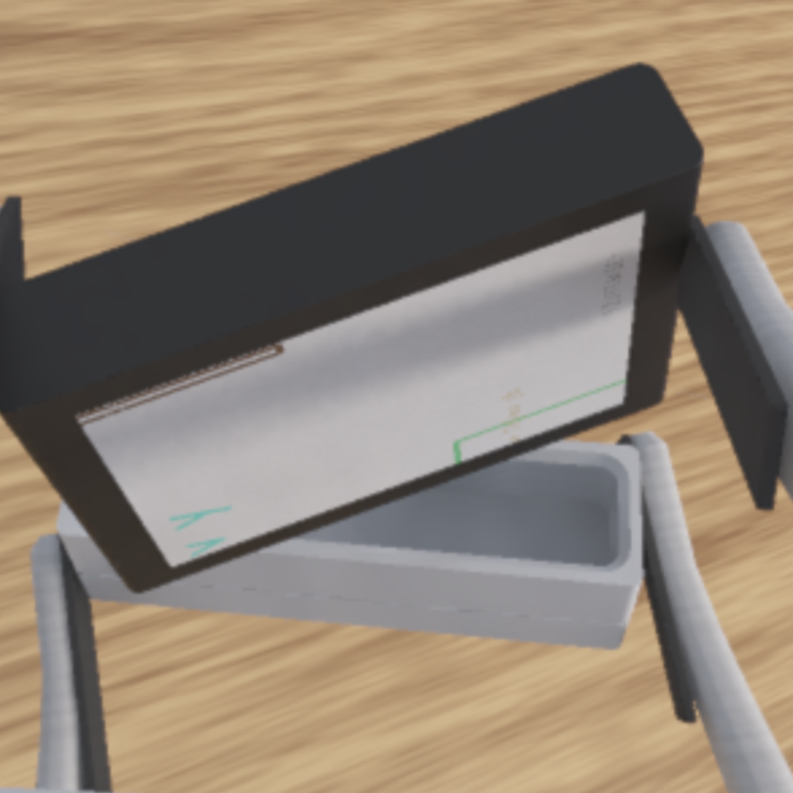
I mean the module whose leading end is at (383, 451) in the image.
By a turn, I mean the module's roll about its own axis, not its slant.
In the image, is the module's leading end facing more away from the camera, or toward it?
Away

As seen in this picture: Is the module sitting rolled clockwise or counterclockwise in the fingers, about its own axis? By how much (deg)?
21° counterclockwise

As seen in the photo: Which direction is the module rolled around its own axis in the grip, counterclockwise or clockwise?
Counterclockwise
